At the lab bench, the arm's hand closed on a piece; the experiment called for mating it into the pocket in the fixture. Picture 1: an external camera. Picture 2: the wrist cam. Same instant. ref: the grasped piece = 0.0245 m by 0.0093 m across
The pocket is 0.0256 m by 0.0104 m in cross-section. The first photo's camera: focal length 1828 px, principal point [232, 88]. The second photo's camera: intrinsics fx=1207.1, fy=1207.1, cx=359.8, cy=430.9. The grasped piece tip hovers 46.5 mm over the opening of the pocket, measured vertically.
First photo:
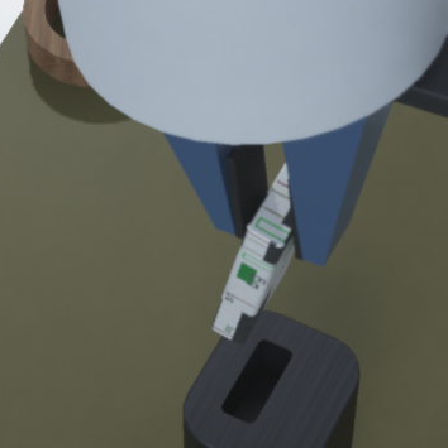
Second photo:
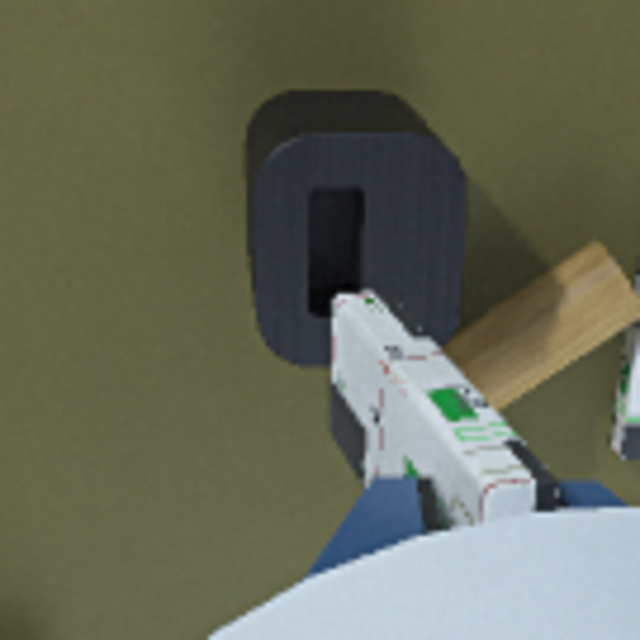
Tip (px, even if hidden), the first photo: [248, 299]
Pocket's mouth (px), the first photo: [257, 380]
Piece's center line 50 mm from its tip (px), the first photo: [282, 212]
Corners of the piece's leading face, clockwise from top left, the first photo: [255, 255], [283, 271], [241, 344], [212, 328]
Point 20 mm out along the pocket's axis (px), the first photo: [258, 343]
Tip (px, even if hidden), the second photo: [358, 364]
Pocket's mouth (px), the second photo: [335, 253]
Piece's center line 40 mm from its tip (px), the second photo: [455, 494]
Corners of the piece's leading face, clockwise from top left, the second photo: [335, 296], [387, 292], [379, 427], [330, 433]
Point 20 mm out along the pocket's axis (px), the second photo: [347, 286]
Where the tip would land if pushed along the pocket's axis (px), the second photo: [328, 272]
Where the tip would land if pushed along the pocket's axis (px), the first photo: [246, 390]
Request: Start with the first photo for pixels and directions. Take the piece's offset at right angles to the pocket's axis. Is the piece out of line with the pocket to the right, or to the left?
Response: left
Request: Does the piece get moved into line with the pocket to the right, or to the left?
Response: right
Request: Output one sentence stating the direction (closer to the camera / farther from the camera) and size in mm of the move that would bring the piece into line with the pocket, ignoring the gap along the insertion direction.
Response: Move it 3 mm farther from the camera.
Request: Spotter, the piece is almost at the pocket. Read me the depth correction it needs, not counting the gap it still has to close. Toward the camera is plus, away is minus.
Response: -3 mm
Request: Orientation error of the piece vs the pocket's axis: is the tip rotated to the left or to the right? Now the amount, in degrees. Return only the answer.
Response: Left, 9°
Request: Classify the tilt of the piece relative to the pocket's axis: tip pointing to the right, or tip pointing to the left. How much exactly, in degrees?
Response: Left, 9°
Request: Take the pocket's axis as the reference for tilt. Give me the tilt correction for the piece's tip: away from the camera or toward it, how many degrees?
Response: Toward the camera, 8°
